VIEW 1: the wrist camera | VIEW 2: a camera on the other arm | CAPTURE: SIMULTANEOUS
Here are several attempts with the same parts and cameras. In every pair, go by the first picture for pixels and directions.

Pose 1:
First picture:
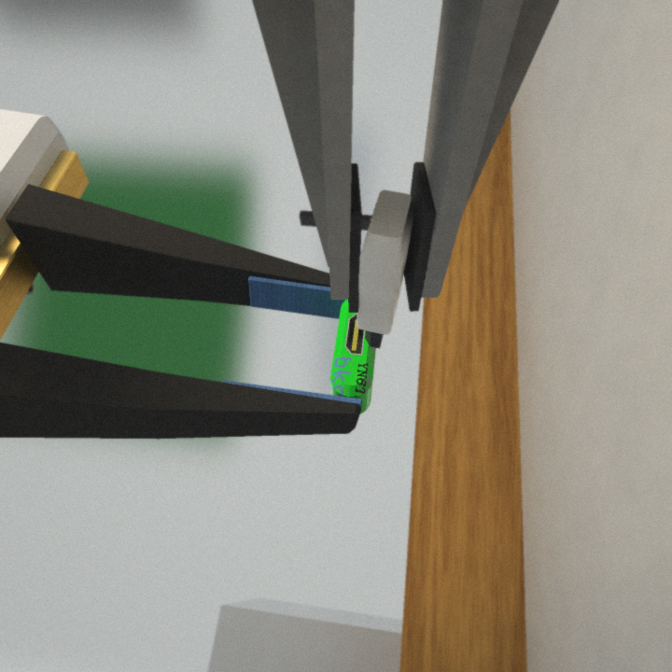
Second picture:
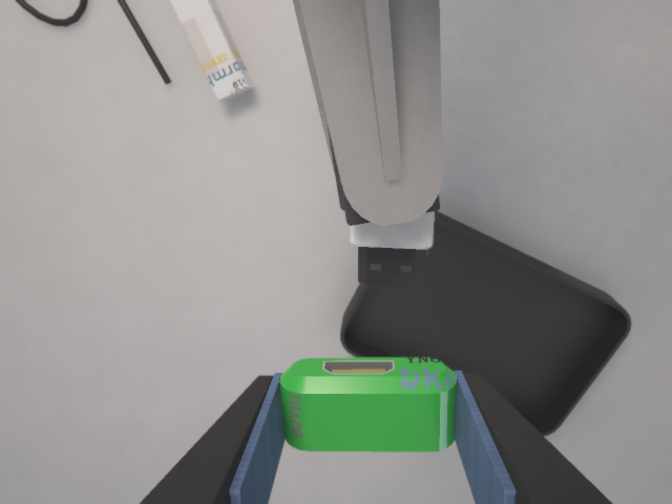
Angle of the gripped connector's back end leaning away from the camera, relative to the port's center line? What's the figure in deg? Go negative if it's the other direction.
-1.9
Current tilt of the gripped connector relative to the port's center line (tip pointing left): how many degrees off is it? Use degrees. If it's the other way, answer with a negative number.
0.8
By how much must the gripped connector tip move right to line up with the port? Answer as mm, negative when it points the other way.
-6
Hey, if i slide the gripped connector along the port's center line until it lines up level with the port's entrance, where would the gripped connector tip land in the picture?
(374, 355)
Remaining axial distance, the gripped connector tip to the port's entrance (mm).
16 mm

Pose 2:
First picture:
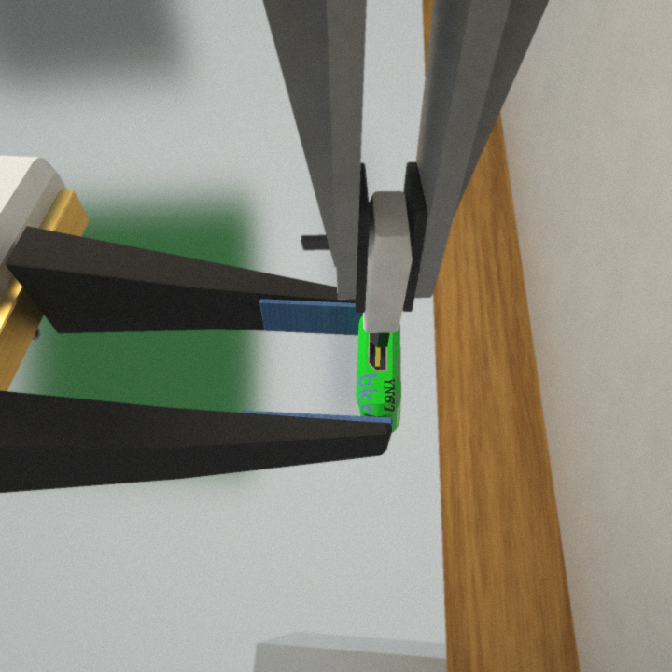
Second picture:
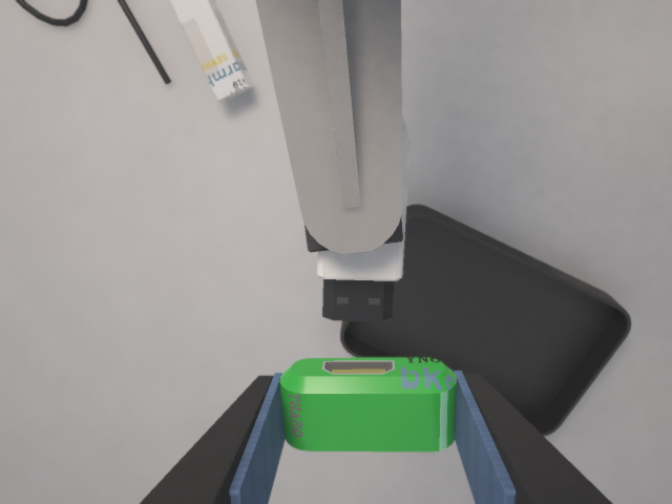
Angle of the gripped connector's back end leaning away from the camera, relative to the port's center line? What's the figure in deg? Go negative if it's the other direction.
-4.1
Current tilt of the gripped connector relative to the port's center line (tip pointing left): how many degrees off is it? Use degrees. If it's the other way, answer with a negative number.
4.7
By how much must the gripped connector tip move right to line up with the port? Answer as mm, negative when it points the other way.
0
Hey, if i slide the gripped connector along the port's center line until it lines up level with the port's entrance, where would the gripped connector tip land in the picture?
(377, 348)
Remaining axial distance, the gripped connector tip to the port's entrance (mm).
11 mm

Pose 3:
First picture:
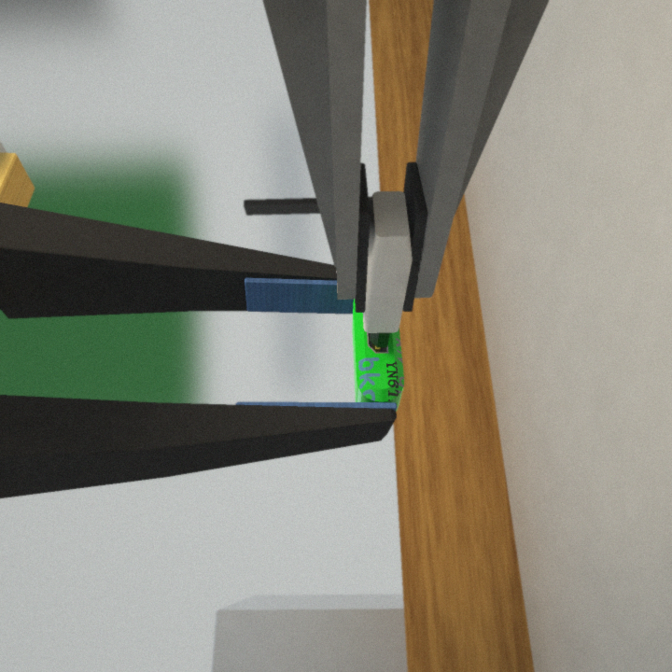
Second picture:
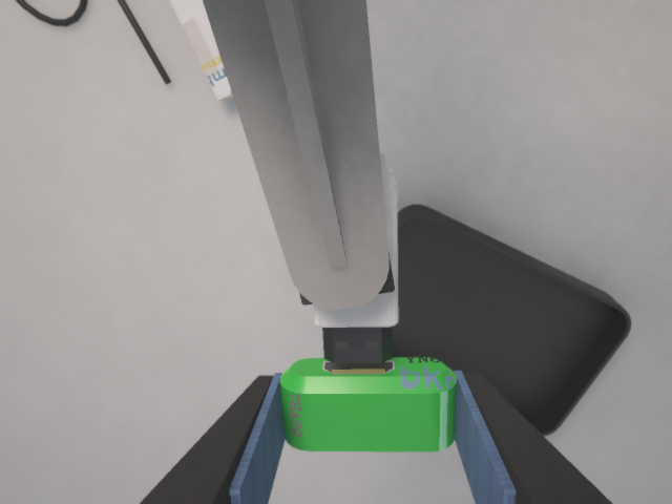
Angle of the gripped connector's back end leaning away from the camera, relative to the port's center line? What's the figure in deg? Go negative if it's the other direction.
0.0
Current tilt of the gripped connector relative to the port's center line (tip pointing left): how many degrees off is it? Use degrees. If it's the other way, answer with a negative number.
0.0
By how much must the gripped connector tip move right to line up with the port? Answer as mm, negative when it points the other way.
0
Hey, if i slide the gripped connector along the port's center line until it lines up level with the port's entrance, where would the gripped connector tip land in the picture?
(376, 329)
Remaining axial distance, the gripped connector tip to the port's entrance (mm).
2 mm

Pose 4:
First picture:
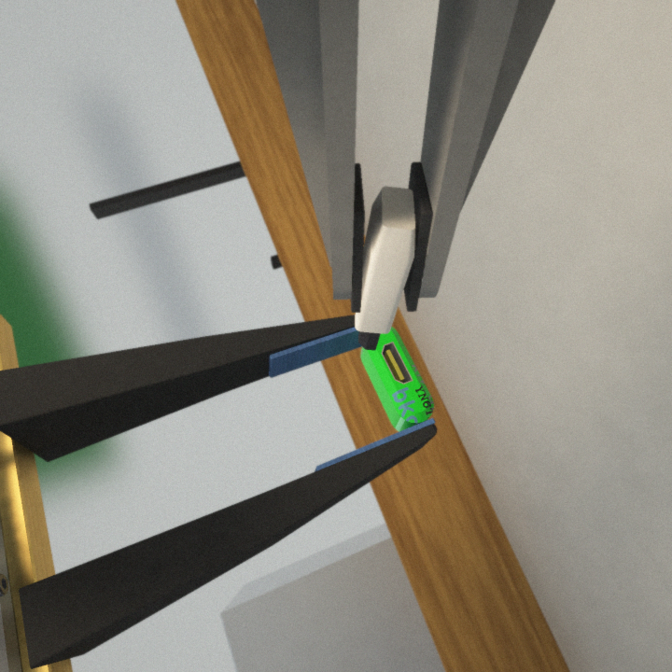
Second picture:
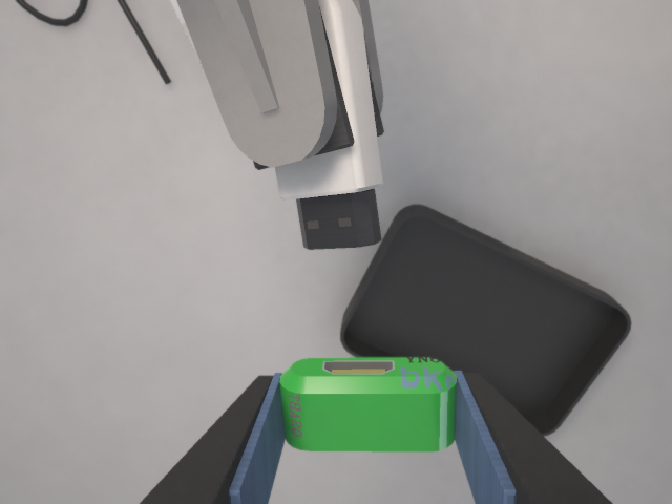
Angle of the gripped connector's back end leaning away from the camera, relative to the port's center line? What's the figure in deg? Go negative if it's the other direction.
9.5
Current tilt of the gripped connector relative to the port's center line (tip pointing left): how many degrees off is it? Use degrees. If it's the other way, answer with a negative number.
1.6
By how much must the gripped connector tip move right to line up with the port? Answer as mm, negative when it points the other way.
11
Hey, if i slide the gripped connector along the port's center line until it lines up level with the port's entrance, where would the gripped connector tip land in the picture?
(359, 370)
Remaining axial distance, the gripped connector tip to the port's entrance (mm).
30 mm

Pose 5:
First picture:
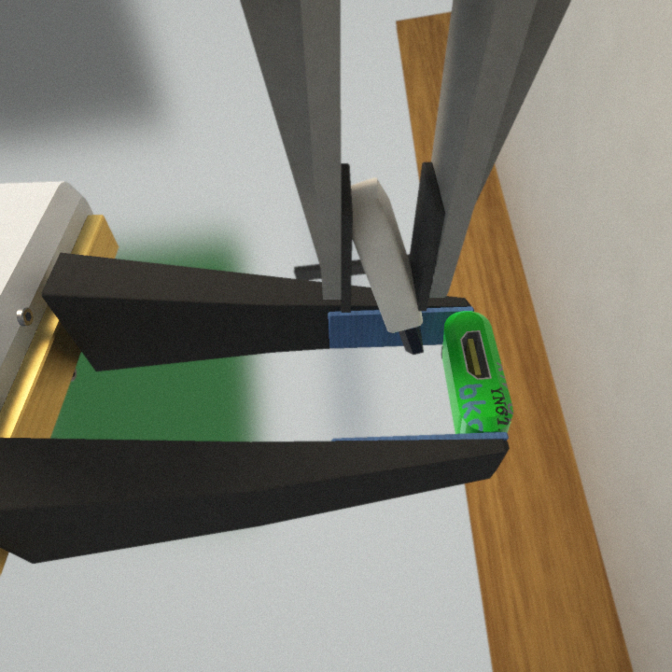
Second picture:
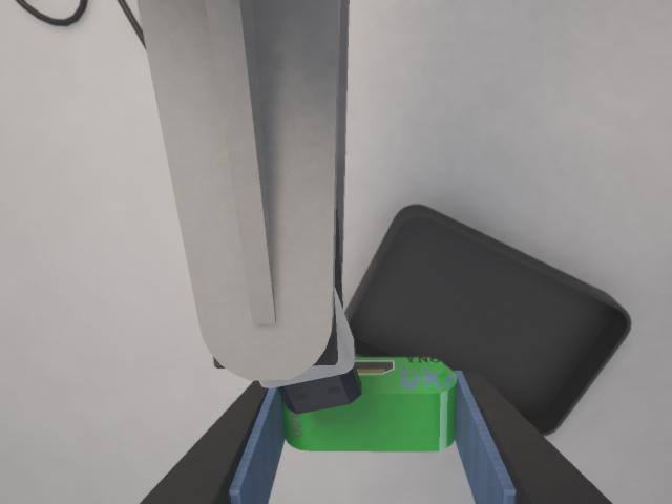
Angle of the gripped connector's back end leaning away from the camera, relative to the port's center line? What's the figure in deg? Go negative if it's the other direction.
11.0
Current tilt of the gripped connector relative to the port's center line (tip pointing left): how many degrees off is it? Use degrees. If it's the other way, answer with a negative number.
-15.3
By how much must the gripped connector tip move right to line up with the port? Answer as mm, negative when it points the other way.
16
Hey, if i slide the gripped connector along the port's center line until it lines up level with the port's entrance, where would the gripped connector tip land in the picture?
(413, 341)
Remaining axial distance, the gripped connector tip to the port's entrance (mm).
2 mm
